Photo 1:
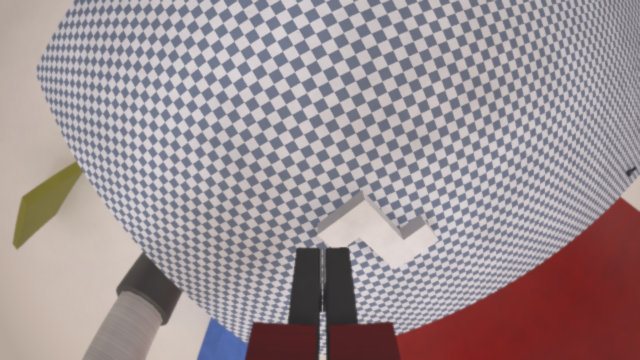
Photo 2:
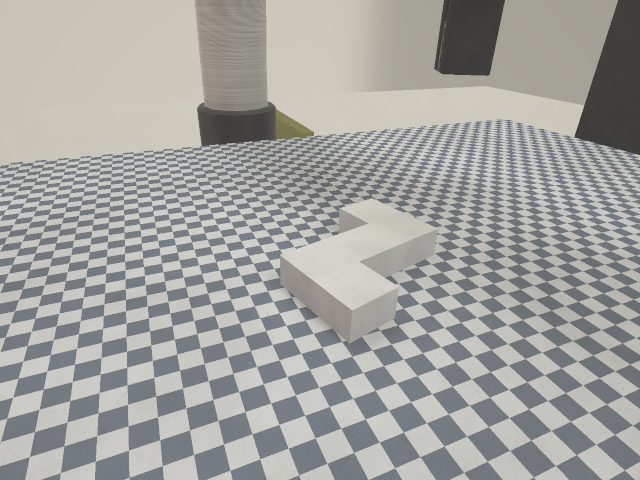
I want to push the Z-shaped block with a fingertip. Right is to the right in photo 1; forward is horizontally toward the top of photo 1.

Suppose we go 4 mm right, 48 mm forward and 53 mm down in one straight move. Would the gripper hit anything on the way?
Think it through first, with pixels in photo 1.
Path of the gripper's tip: (322, 263) to (329, 138)
Height above the table: 87 mm to 34 mm
Nothing is in the way.
Answer: No.
